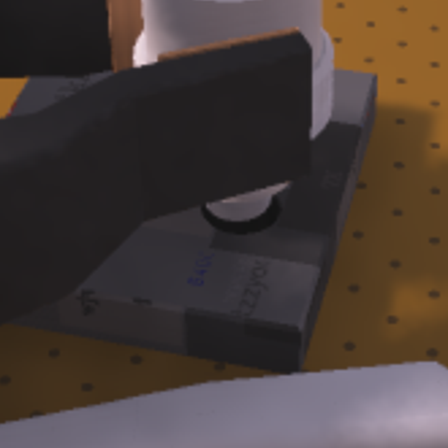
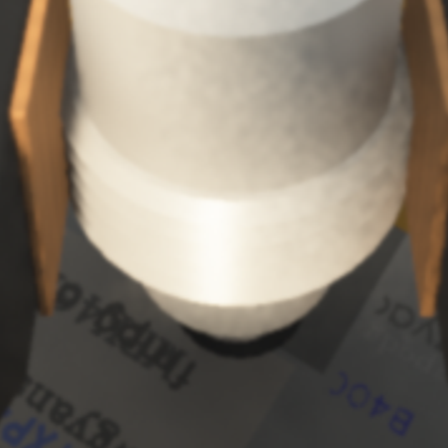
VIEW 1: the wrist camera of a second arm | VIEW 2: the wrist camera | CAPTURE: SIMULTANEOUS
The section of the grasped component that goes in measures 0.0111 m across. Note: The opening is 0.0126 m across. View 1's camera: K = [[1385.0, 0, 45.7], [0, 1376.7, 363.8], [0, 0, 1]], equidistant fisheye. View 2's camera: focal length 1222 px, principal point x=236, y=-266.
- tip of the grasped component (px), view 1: x=237, y=200
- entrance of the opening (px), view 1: x=241, y=207
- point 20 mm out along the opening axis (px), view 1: x=239, y=111
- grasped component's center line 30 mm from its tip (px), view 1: x=233, y=49
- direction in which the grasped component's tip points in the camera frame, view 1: [0.11, 0.68, 0.73]
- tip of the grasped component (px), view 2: x=236, y=289
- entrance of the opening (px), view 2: x=240, y=293
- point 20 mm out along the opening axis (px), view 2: x=240, y=156
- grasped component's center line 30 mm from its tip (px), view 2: x=236, y=69
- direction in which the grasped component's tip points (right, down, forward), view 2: [0.00, 0.85, 0.52]
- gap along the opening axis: 1.6 mm
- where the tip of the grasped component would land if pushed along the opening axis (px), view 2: x=236, y=299
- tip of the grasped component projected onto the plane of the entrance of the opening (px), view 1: x=237, y=207
